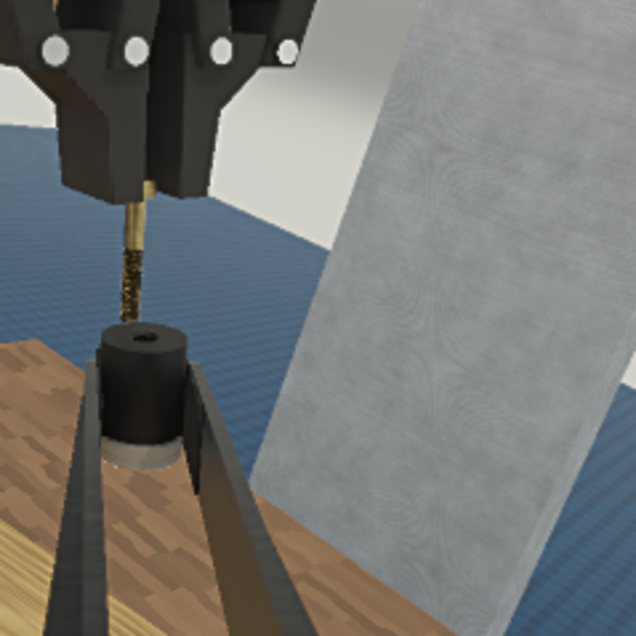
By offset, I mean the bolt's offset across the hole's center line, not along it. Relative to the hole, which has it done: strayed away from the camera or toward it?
away
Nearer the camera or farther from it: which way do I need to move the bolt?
Nearer the camera.
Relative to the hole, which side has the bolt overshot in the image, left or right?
Left
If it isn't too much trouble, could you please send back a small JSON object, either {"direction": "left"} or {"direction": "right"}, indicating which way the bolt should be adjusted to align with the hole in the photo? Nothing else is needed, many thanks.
{"direction": "right"}
